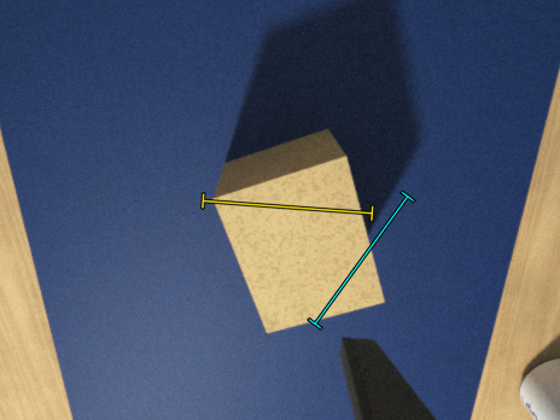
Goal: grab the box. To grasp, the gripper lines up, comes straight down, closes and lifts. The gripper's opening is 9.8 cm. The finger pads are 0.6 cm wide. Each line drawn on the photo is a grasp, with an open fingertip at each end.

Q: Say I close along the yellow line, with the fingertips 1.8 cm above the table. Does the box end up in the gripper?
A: Yes.
